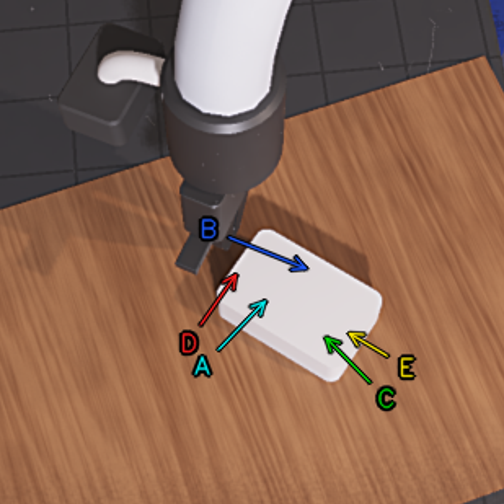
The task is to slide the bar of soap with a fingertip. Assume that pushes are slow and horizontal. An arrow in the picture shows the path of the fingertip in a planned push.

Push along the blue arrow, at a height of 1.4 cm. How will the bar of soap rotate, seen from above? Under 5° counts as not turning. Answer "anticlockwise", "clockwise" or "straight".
clockwise
